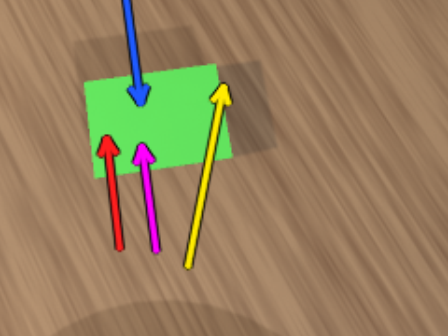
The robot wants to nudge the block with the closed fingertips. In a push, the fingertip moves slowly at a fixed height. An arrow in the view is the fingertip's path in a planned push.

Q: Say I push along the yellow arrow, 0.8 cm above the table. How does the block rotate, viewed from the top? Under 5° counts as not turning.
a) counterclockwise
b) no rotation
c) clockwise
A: a
